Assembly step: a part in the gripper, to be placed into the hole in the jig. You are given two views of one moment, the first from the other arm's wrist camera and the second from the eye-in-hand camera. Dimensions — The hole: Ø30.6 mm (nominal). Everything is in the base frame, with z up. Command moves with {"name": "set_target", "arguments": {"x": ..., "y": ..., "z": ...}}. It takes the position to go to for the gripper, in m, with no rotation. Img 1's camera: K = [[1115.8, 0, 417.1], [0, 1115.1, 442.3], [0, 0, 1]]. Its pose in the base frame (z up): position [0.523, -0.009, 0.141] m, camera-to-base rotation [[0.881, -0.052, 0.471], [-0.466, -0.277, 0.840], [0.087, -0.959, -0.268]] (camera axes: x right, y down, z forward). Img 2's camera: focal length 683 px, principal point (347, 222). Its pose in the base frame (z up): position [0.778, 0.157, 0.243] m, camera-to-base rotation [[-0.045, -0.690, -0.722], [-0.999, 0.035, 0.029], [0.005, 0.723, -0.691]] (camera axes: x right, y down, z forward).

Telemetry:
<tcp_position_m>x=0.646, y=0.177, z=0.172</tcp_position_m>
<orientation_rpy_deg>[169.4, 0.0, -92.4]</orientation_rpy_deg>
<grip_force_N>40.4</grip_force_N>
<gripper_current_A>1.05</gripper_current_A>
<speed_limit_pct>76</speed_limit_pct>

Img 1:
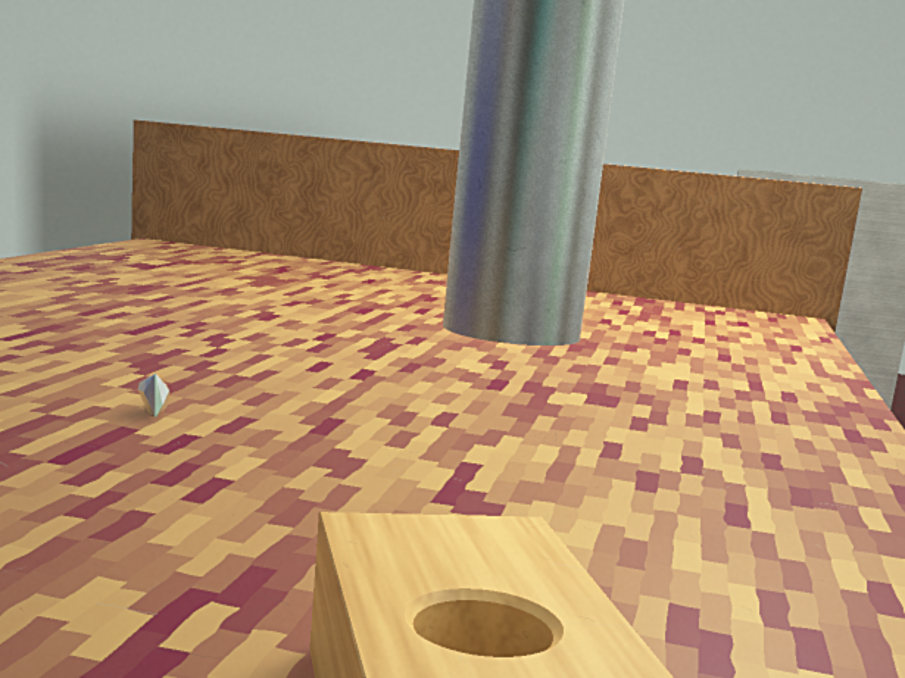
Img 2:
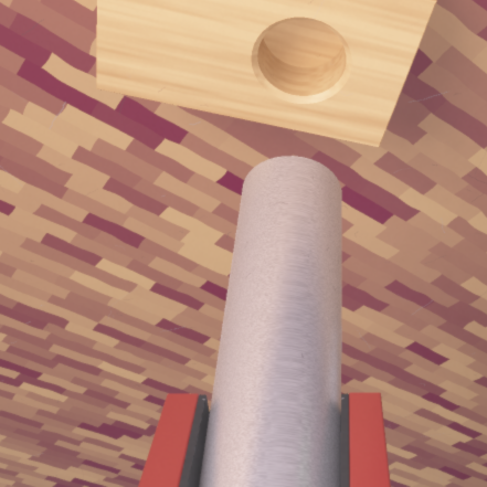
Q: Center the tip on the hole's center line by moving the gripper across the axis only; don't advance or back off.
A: {"name": "set_target", "arguments": {"x": 0.647, "y": 0.177, "z": 0.172}}
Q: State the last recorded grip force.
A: 40.4 N
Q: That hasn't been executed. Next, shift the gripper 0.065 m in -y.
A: {"name": "set_target", "arguments": {"x": 0.646, "y": 0.112, "z": 0.172}}
